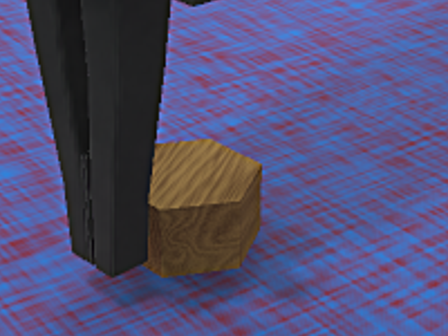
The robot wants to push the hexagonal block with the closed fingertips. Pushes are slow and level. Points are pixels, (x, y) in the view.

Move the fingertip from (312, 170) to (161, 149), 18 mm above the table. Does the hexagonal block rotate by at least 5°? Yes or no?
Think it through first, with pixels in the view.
In the view, it goes mostly left.
The center of mass is at (187, 205). Projected to the push's height, it's at (186, 190).
The push's line passes above the center of mass.
Pushing left, above the center of mass, turns it counterclockwise.
Answer: Yes
